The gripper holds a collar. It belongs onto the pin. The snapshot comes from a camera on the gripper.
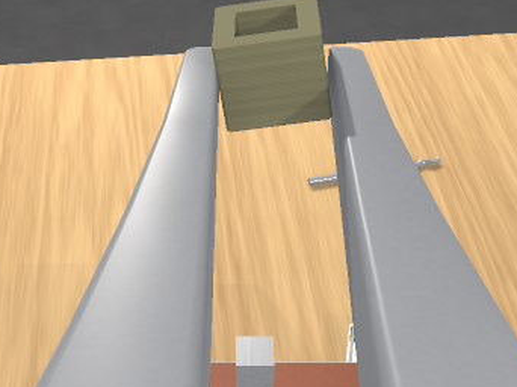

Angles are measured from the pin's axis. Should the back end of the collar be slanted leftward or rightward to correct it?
It should be slanted rightward.
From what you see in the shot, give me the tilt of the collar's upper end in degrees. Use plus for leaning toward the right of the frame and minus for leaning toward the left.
-9.0°
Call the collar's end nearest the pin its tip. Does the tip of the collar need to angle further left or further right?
Further left
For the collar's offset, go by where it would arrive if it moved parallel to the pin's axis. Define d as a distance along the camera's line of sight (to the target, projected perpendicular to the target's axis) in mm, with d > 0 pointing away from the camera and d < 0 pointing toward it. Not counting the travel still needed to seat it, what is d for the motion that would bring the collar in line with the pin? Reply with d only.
-0.8
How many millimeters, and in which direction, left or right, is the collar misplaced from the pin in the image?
3.0 mm, right
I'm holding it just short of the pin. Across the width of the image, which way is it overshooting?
To the right.
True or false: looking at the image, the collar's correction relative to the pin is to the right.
False
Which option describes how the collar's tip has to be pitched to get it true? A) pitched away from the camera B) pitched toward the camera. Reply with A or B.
A
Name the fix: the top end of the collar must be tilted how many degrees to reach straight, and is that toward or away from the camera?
8.0 degrees toward the camera
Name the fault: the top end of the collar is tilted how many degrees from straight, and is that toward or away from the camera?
8.0 degrees away from the camera
